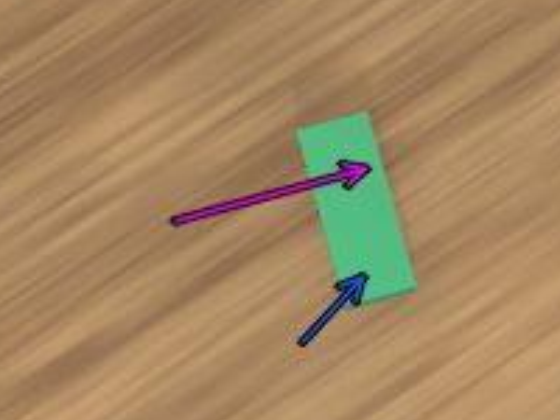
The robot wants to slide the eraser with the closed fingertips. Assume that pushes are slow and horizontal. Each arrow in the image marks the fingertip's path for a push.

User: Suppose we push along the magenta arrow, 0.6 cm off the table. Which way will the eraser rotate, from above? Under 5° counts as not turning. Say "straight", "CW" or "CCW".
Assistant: CW
